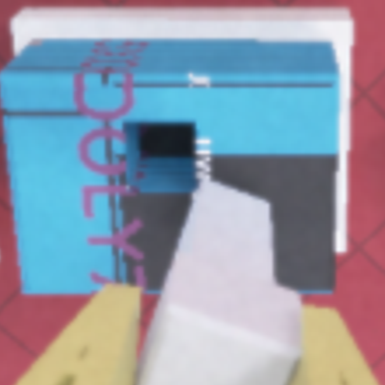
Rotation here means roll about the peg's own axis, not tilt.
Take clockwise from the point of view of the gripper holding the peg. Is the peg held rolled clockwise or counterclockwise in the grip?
clockwise
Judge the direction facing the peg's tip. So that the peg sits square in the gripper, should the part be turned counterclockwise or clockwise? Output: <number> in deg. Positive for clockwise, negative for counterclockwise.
14
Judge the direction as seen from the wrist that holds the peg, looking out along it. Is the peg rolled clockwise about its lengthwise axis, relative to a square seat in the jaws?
yes
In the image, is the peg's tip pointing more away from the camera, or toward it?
away
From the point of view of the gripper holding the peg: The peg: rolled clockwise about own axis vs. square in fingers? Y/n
yes
